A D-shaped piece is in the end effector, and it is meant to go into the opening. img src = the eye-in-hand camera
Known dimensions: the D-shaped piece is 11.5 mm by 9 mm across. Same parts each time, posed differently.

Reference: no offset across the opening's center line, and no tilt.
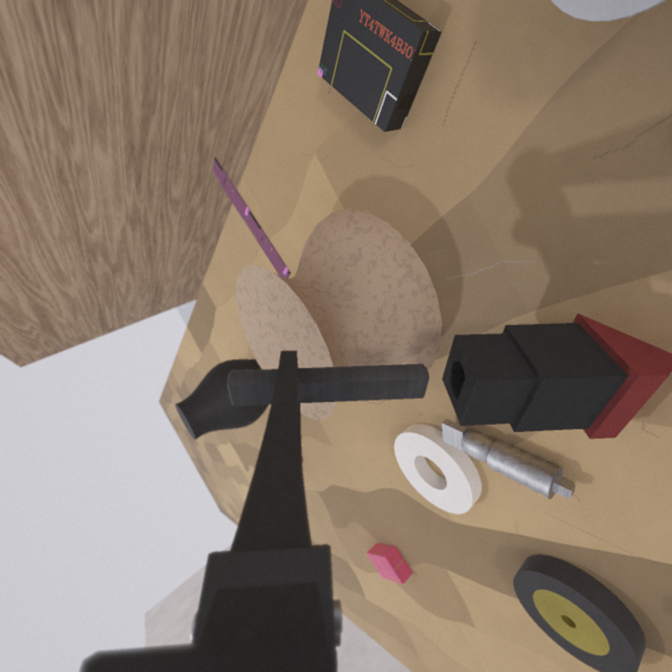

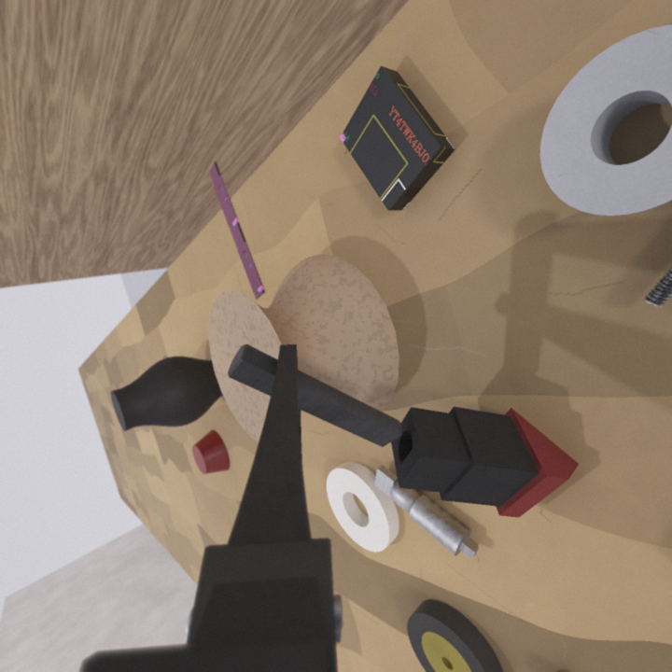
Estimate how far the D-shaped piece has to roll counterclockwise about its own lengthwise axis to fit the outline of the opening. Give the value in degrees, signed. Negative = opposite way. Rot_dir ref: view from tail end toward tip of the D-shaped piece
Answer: 4
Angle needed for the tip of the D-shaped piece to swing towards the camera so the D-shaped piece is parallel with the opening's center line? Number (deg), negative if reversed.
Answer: 15
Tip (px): [392, 434]
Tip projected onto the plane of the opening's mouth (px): [409, 437]

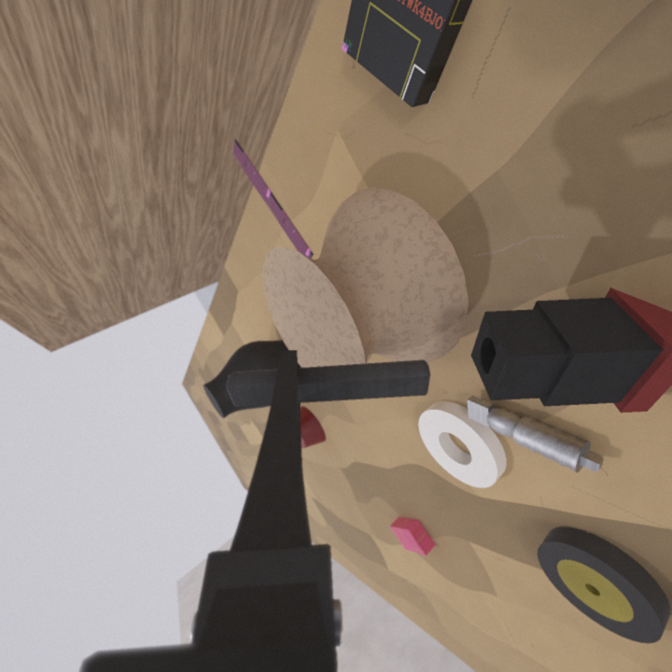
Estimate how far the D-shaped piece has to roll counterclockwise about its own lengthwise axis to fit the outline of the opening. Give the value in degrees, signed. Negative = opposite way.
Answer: 0
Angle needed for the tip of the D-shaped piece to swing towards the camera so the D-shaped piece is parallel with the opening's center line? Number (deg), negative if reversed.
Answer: -3
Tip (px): [427, 377]
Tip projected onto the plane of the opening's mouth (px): [497, 374]

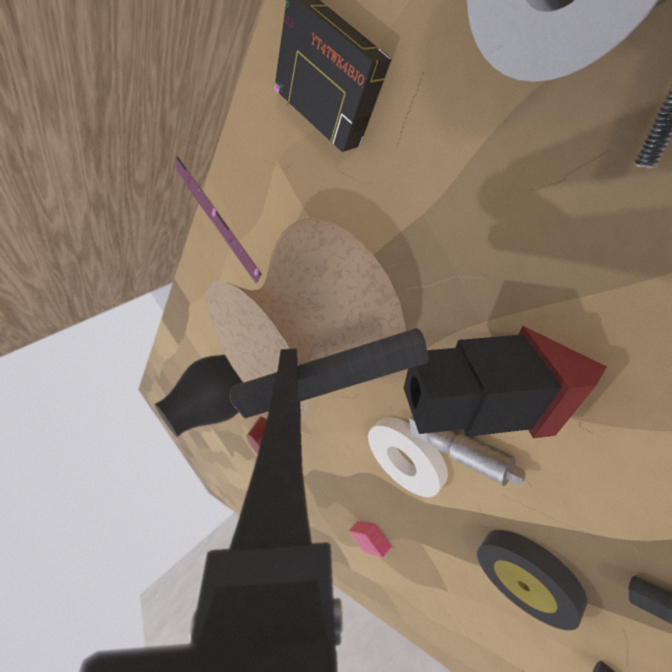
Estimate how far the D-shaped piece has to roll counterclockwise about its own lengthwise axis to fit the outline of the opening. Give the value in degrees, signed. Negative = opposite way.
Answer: -4
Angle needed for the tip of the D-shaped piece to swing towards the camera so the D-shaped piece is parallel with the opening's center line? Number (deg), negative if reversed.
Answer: -13
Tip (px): [424, 344]
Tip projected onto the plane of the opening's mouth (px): [429, 344]

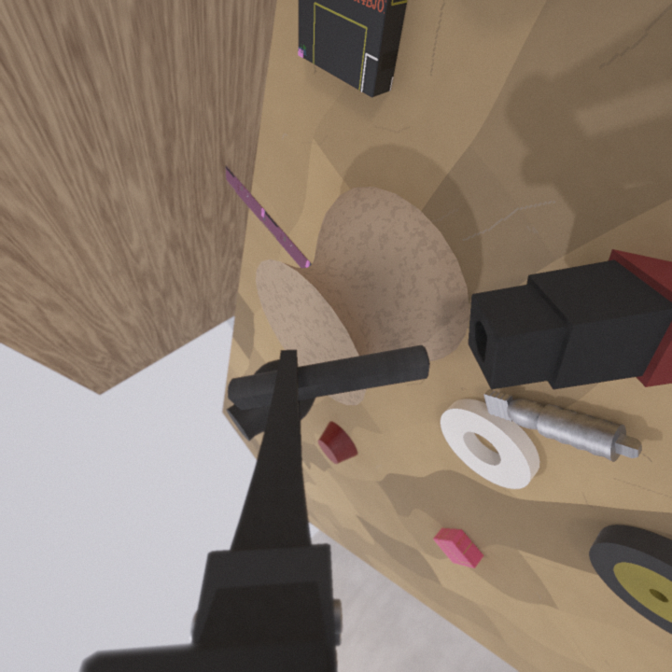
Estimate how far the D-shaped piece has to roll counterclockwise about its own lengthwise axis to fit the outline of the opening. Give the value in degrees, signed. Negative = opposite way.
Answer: 18
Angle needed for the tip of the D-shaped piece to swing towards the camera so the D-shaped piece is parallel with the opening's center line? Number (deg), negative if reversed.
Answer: -1
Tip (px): [427, 362]
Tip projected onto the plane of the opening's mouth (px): [482, 353]

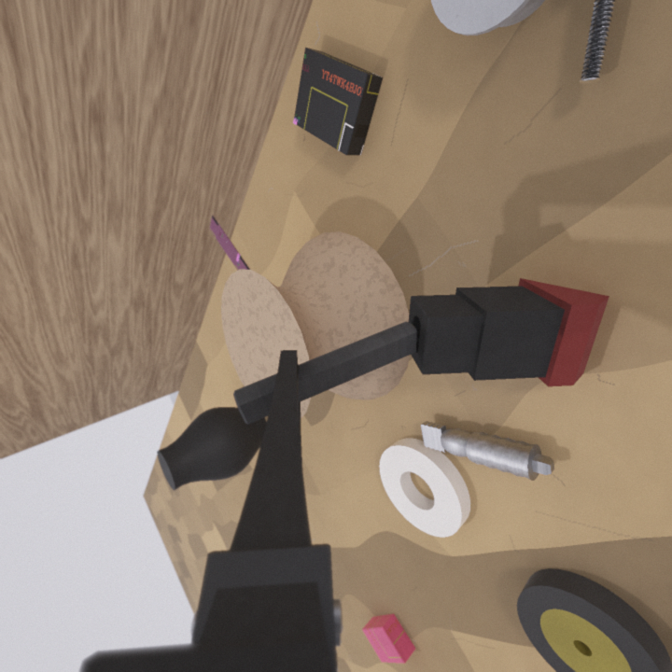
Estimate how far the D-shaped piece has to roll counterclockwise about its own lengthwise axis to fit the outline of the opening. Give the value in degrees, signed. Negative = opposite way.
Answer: 15
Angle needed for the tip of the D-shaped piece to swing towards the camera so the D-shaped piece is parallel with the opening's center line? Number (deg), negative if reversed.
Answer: 10
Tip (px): [412, 336]
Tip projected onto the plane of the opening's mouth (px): [417, 335]

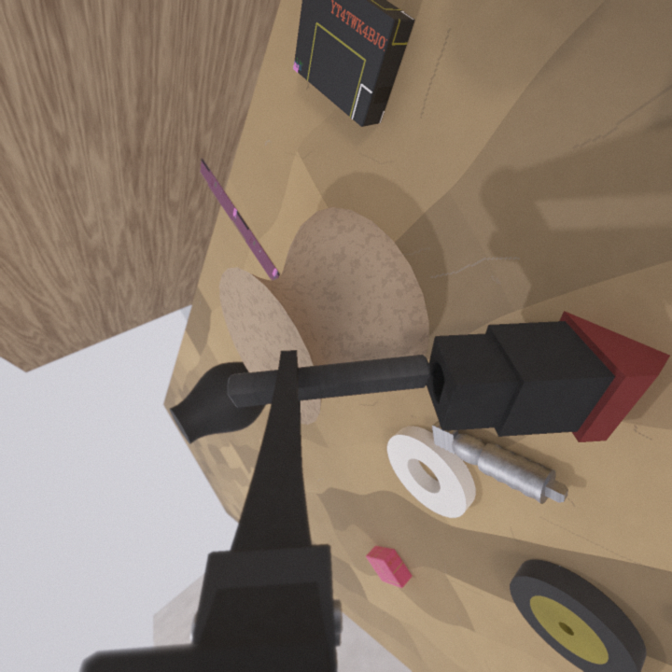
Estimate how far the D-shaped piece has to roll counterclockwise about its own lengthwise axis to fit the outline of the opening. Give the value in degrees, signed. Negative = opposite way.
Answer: 16
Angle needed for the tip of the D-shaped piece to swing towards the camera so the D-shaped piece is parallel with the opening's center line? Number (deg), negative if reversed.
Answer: -3
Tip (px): [426, 372]
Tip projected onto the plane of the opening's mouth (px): [435, 371]

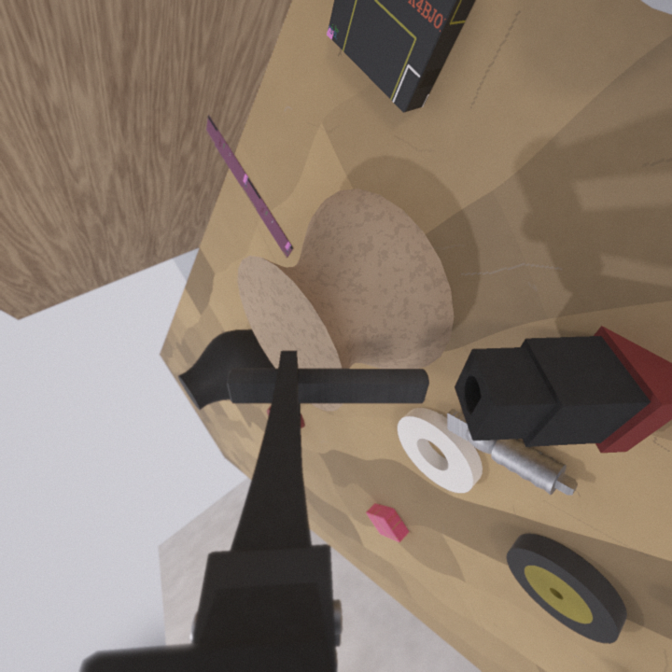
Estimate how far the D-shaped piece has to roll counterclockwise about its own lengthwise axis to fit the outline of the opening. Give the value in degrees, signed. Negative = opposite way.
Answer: -8
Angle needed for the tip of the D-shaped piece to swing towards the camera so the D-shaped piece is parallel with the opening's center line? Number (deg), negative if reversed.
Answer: 0
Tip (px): [425, 386]
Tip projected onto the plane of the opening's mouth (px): [467, 384]
